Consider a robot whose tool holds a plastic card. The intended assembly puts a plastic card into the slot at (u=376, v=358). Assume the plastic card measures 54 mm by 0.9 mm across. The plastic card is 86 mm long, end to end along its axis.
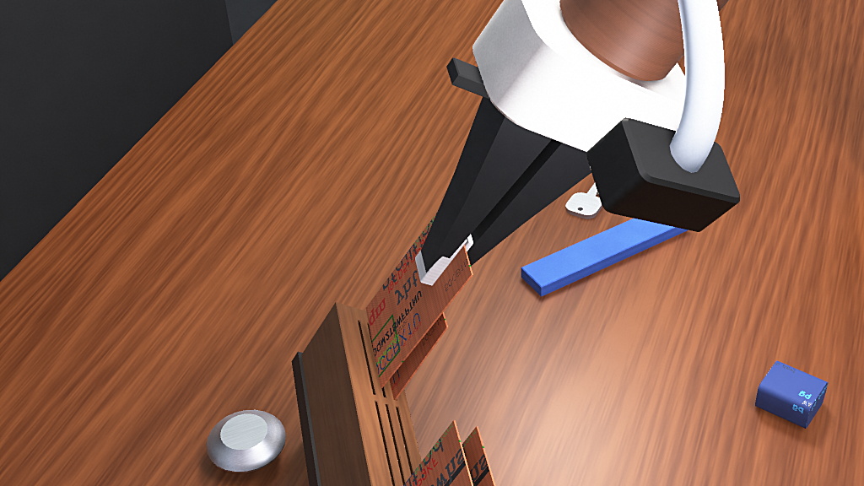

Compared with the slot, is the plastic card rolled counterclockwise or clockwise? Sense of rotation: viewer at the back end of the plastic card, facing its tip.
Counterclockwise
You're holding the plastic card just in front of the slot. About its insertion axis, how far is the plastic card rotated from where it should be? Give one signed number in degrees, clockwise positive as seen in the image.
-2°
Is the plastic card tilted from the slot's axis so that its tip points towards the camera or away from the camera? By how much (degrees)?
Away, 5°
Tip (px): (373, 347)
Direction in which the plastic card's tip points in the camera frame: [-0.51, 0.67, 0.53]
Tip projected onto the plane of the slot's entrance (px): (369, 352)
